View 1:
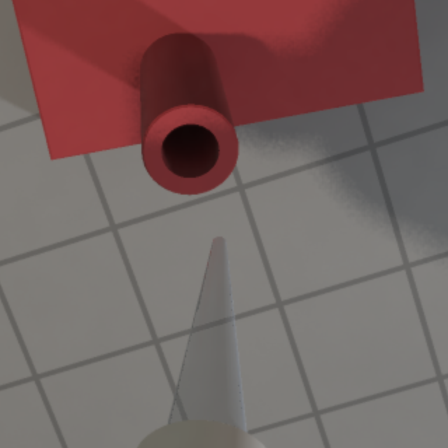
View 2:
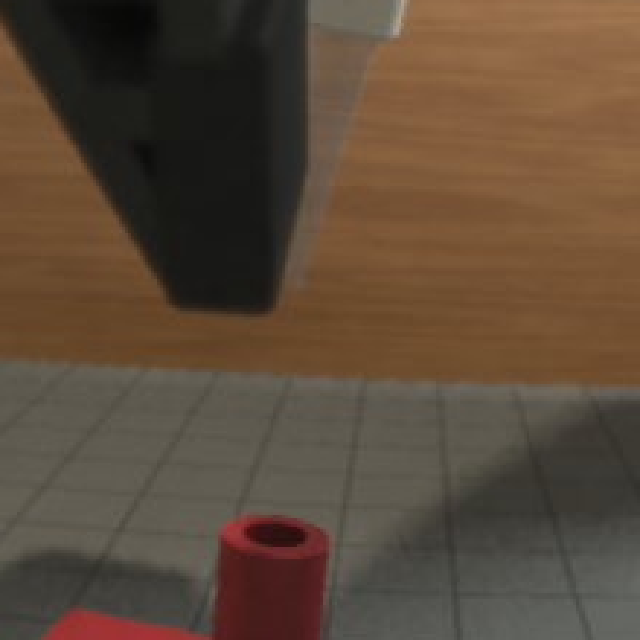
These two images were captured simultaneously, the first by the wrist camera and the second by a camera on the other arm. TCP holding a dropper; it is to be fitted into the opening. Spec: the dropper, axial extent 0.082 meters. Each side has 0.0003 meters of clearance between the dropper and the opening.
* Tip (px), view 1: [219, 242]
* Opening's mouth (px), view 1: [190, 151]
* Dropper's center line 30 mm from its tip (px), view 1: [209, 388]
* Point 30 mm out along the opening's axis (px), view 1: [200, 222]
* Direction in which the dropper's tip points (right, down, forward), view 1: [0.12, -0.48, 0.87]
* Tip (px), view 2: [292, 289]
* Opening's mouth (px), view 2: [275, 534]
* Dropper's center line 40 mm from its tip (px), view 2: [342, 41]
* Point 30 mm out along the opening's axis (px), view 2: [291, 357]
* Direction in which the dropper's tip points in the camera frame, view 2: [-0.21, 0.94, 0.26]
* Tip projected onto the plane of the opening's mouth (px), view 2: [270, 527]
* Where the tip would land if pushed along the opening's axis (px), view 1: [201, 141]
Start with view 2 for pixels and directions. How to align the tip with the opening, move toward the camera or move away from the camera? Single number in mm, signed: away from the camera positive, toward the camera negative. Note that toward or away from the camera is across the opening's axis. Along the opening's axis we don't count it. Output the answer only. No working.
-3
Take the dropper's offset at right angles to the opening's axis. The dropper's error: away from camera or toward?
Away from the camera.
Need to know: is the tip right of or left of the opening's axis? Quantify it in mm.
Left, 1 mm
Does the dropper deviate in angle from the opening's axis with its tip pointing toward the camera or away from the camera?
Away
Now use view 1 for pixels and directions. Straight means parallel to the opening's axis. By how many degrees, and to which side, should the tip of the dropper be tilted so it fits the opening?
8° to the left
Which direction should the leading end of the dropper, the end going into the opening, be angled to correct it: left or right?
left
